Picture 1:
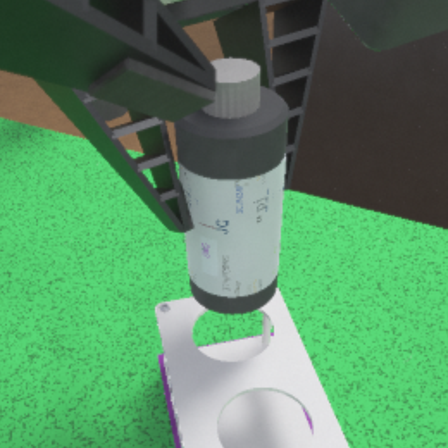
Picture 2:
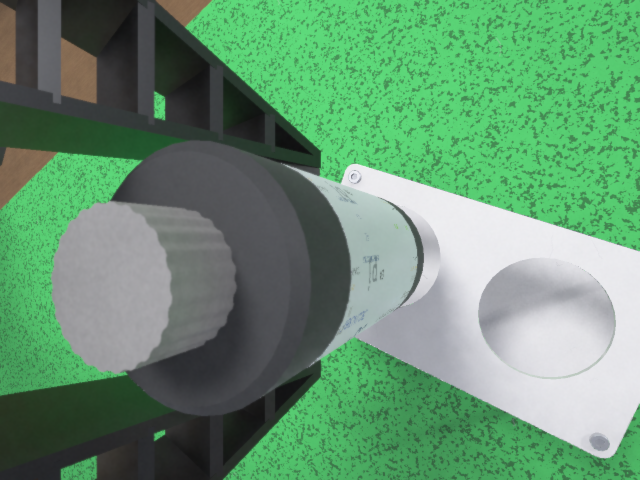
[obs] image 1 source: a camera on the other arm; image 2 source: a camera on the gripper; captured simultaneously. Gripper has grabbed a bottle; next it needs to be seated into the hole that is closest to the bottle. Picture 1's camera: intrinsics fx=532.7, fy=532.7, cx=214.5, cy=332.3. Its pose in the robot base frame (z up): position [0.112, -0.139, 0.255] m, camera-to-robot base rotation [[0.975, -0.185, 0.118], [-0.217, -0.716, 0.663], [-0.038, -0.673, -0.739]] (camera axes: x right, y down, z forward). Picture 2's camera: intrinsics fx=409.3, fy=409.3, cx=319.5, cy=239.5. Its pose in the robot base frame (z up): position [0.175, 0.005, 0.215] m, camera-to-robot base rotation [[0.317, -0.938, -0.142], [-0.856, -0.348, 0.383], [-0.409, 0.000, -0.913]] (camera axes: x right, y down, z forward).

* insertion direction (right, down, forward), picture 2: [0.41, 0.00, 0.91]
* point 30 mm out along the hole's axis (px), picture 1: (231,287)
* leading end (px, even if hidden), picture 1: (233,286)
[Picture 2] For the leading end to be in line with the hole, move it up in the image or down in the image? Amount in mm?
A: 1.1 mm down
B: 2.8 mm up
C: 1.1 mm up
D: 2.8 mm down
A
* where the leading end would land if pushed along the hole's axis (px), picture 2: (386,253)
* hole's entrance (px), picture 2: (386,256)
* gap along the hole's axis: 29.7 mm
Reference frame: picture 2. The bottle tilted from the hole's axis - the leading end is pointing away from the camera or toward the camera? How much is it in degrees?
0°
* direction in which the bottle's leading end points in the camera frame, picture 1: [0.04, 0.67, 0.74]
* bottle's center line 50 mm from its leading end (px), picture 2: (297,264)
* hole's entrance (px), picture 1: (232,329)
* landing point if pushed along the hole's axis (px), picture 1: (234,328)
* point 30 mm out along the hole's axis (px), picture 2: (363,259)
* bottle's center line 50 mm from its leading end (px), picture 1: (232,197)
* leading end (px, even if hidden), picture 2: (363,256)
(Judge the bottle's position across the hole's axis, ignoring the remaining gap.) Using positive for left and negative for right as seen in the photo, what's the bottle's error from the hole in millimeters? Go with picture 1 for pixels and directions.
-0.8 mm
